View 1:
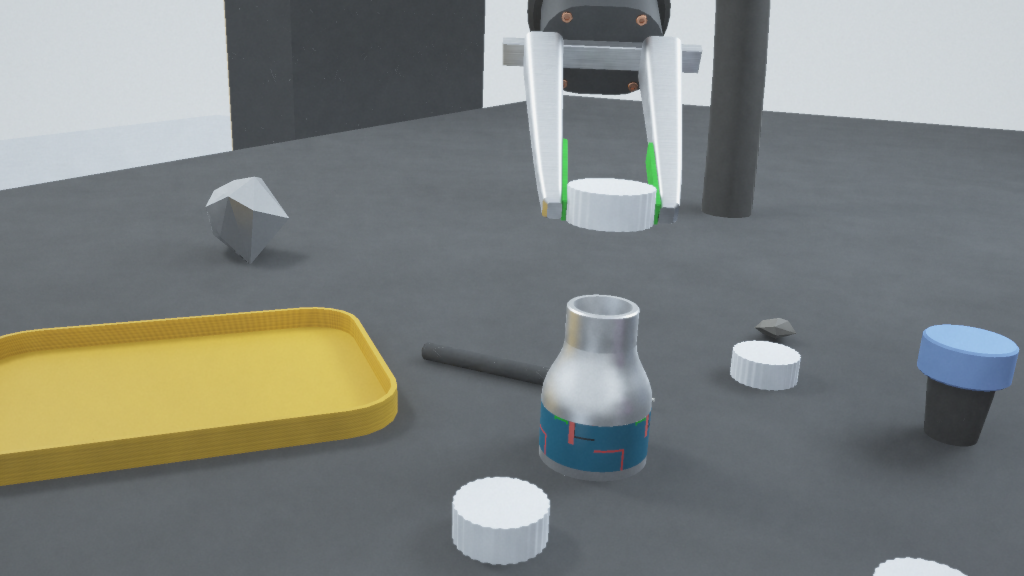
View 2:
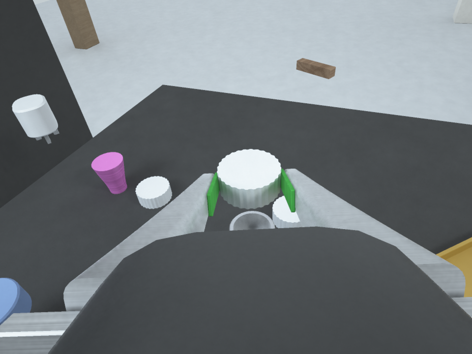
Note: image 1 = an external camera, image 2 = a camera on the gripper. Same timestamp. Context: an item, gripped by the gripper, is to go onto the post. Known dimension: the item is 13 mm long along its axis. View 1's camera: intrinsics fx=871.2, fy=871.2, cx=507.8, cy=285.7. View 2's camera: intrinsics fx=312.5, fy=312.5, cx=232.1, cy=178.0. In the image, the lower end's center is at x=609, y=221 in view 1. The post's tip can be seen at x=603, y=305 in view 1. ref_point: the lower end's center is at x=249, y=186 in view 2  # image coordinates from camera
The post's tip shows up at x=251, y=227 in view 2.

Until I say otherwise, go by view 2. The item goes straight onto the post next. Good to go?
Yes. It's lined up and straight, so slide it straight on.
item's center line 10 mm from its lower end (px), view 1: x=611, y=195
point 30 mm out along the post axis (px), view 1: x=608, y=230
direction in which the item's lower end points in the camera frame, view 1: [-0.04, 0.95, 0.30]
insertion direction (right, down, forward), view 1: [-0.04, 0.95, 0.30]
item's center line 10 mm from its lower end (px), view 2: x=249, y=172
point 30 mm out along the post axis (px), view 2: x=250, y=191
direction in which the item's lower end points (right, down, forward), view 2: [0.07, 0.75, 0.65]
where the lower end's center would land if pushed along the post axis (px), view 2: x=251, y=227
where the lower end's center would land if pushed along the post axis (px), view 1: x=603, y=305
